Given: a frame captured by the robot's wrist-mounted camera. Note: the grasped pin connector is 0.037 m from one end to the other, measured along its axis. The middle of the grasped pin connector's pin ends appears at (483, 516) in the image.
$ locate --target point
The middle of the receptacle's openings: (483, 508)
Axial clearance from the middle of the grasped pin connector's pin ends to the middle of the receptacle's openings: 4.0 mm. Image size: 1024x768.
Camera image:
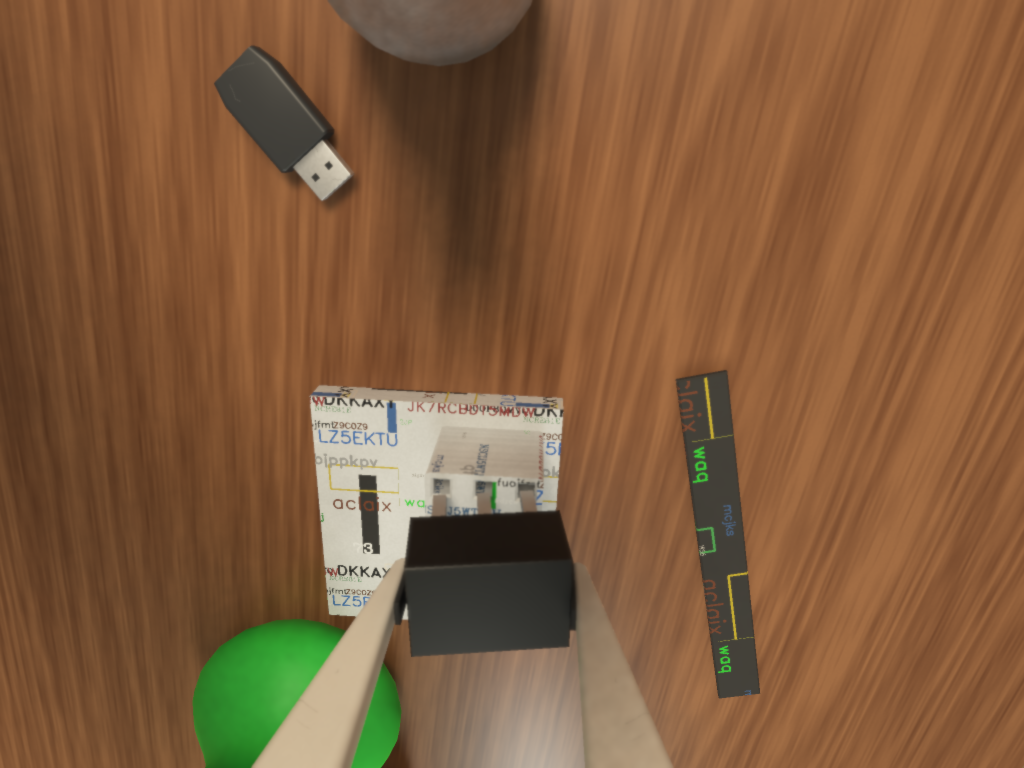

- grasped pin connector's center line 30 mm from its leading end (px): (488, 588)
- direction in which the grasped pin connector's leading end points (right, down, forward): [-0.08, -0.37, 0.93]
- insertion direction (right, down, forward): [0.05, -0.37, 0.93]
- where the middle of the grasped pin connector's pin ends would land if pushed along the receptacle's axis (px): (485, 508)
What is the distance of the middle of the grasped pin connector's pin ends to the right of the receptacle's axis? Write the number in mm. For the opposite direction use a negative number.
1
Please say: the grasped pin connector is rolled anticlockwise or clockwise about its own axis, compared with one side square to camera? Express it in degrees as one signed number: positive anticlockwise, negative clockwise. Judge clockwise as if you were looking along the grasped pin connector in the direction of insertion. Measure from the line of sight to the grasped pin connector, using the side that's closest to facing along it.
-2
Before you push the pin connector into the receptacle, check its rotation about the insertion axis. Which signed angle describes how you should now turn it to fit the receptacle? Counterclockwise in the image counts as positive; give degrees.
-2°
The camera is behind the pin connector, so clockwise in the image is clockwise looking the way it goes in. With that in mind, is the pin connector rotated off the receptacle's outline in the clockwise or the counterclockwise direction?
It's rotated off in the counterclockwise direction.
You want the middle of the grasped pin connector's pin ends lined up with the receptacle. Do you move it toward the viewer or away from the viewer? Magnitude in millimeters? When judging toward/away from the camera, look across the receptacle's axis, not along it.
0 mm
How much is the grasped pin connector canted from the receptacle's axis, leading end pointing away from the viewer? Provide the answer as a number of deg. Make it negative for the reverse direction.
1
